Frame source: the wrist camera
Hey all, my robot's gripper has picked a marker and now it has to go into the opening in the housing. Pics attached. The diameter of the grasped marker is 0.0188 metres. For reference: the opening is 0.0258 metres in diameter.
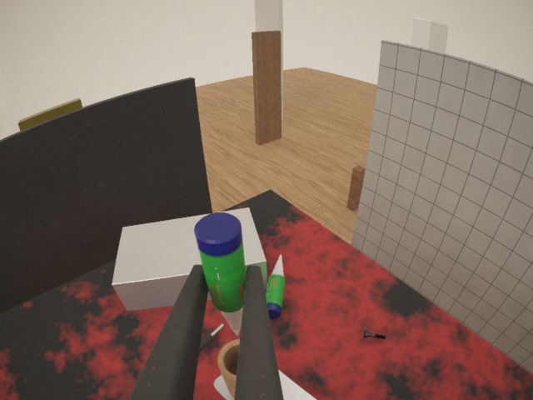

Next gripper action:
It's lined up and straight, so guide it straight in.
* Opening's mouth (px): [241, 359]
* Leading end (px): [237, 334]
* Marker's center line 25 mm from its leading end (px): [232, 311]
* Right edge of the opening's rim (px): [259, 355]
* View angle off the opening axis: 25°
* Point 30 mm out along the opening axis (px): [237, 340]
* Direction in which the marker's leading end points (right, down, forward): [0.02, 0.81, 0.58]
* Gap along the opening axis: 41.1 mm
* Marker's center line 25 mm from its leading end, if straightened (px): [232, 311]
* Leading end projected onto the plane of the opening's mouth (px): [243, 361]
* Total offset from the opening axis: 1.7 mm
